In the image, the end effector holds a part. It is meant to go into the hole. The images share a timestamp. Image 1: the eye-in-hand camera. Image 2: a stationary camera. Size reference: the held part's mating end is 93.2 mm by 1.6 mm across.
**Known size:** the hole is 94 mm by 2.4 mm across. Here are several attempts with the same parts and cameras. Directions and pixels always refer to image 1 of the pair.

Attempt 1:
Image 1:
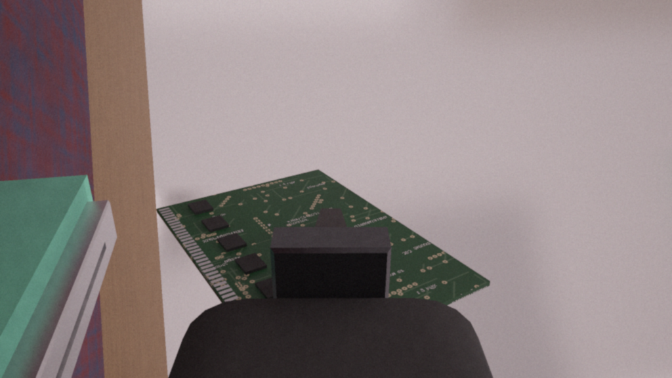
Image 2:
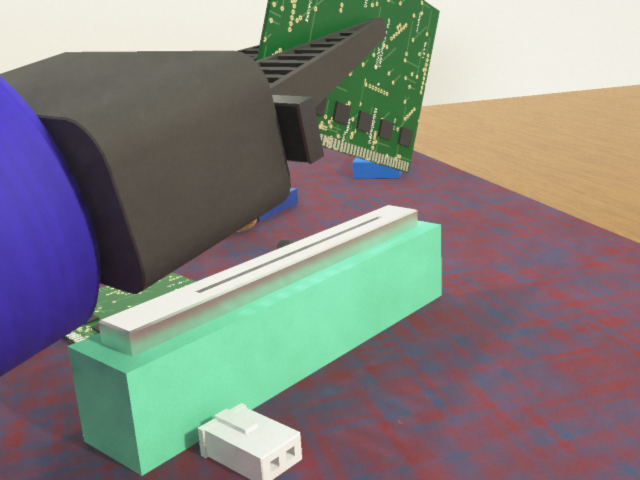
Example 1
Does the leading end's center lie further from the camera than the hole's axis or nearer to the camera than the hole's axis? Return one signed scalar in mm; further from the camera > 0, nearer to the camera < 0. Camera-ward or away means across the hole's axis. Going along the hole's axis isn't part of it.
18.3
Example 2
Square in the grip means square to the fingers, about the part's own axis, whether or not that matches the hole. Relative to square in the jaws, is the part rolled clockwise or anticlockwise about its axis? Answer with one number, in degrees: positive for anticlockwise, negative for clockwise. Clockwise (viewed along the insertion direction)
0
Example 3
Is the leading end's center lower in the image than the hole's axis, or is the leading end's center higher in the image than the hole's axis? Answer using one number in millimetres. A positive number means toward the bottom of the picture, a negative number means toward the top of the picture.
-14.2
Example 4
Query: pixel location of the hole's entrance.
(68, 348)
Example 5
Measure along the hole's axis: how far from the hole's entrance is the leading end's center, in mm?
30.5 mm

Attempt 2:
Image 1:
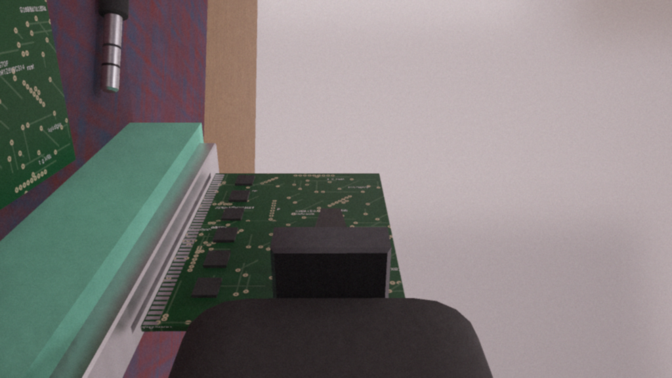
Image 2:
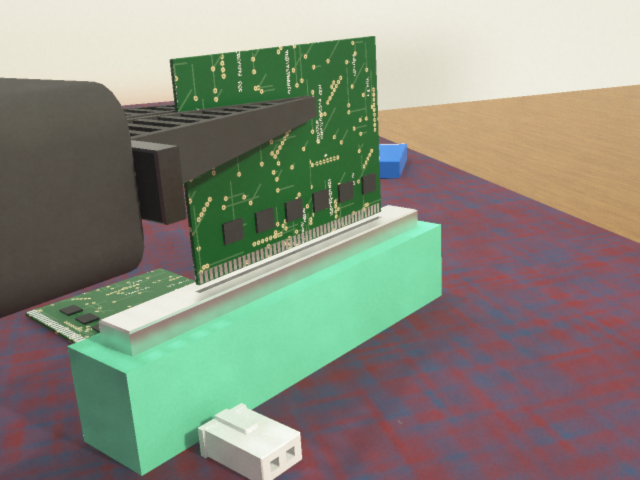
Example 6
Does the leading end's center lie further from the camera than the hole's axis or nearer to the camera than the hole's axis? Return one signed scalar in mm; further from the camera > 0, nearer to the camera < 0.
-0.1
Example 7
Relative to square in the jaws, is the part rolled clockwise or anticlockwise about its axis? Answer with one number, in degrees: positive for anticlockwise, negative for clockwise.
0
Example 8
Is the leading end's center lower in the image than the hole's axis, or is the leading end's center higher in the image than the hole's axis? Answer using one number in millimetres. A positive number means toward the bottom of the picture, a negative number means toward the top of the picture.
-0.1
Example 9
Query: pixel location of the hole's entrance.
(180, 233)
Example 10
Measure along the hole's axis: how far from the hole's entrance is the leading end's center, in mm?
2.1 mm

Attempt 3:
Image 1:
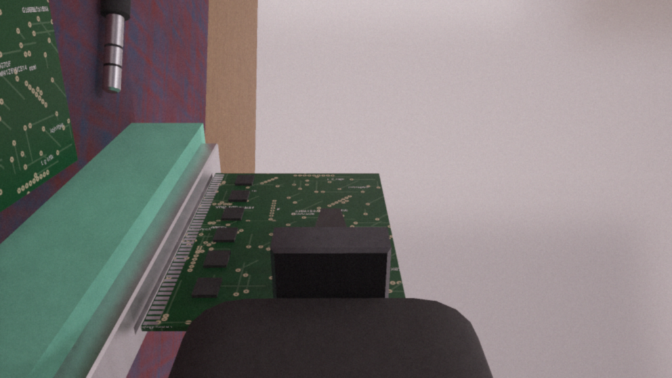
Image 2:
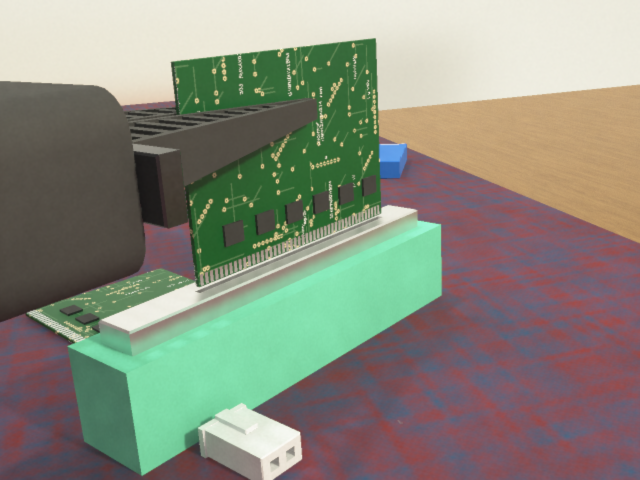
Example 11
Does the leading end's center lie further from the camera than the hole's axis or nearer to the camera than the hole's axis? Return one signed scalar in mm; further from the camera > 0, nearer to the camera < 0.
0.0
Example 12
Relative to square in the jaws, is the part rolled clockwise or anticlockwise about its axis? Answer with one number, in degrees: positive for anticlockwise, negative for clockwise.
0
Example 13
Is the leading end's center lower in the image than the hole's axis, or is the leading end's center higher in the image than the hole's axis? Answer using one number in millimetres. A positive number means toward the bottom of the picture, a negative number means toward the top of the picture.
-0.3
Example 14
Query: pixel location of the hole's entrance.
(183, 233)
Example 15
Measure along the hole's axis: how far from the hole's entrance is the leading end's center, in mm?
1.3 mm

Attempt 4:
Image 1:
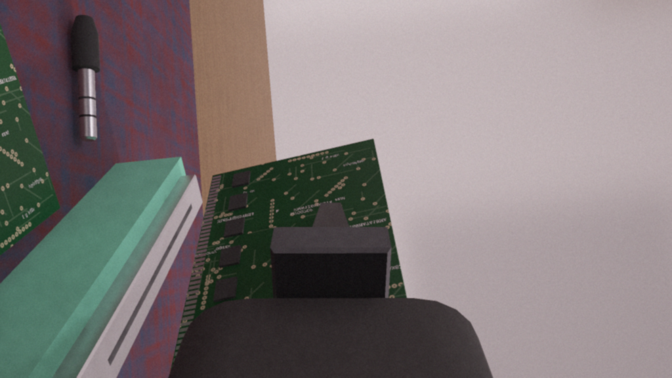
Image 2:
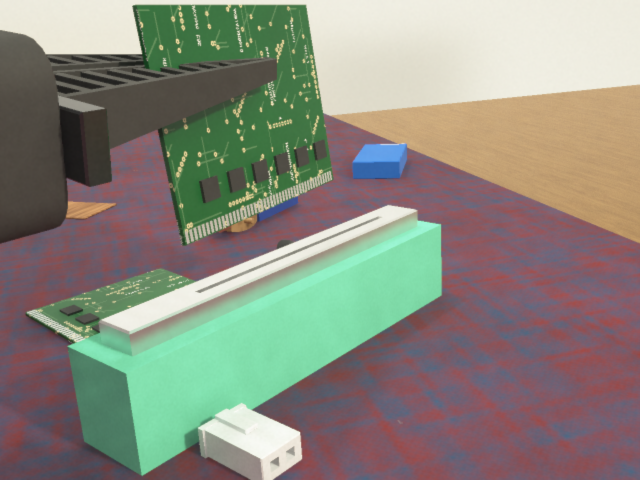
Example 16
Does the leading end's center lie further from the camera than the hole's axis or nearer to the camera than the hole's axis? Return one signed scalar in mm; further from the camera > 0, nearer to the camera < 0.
-9.8
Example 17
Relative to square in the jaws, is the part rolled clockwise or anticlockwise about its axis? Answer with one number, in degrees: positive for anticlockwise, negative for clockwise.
13
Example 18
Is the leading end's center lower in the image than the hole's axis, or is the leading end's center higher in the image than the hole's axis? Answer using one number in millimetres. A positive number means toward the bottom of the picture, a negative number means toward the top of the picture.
-1.1
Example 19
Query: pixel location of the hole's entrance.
(159, 266)
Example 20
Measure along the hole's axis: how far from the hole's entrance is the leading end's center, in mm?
16.2 mm
